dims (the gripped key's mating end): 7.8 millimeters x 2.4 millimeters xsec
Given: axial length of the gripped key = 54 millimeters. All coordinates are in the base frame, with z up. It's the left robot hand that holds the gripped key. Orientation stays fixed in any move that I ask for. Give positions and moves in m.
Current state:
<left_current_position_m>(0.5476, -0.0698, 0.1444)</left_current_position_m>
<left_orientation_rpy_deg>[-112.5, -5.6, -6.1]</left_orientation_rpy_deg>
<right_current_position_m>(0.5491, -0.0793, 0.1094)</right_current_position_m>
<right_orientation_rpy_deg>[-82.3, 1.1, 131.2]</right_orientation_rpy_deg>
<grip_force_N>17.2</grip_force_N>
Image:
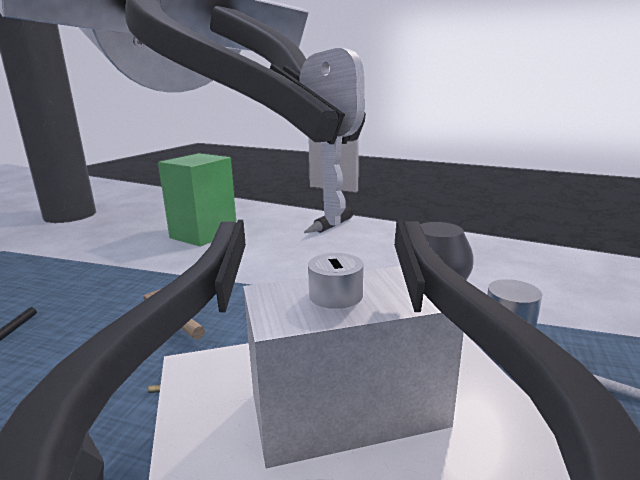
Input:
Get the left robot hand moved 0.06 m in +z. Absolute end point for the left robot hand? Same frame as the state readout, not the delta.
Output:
(0.5476, -0.0698, 0.2044)
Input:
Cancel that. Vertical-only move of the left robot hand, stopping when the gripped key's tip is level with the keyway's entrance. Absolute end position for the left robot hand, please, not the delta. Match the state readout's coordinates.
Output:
(0.5476, -0.0698, 0.1303)
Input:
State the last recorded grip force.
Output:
17.2 N
